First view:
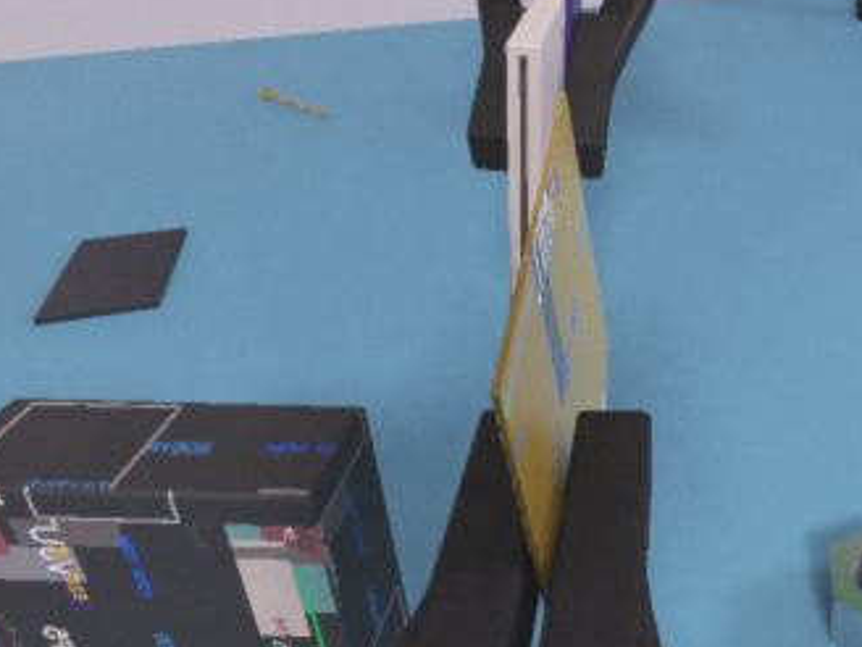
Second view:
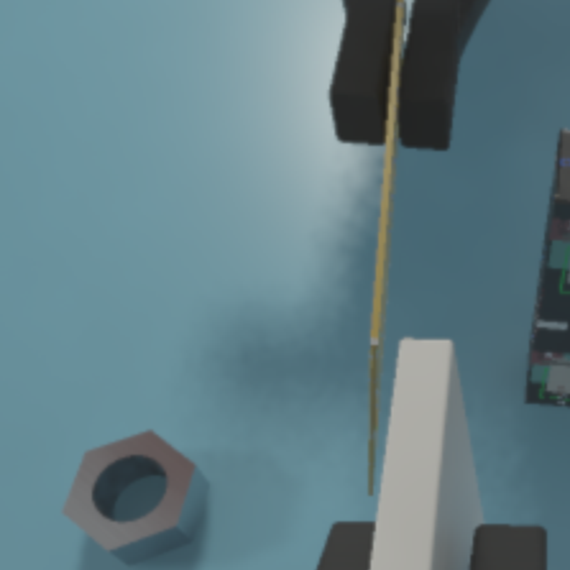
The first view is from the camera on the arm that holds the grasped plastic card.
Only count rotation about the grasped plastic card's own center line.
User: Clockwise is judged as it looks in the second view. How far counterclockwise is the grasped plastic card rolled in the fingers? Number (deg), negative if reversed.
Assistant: -6

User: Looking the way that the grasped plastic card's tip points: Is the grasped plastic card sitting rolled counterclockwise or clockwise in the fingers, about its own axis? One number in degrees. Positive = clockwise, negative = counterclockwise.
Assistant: -6

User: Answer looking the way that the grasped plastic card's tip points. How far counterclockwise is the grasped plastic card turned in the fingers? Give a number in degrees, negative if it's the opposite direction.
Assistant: 6

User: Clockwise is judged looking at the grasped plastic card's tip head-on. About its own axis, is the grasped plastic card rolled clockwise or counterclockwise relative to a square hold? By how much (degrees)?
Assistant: clockwise, 6°

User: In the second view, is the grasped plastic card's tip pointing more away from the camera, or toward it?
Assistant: toward
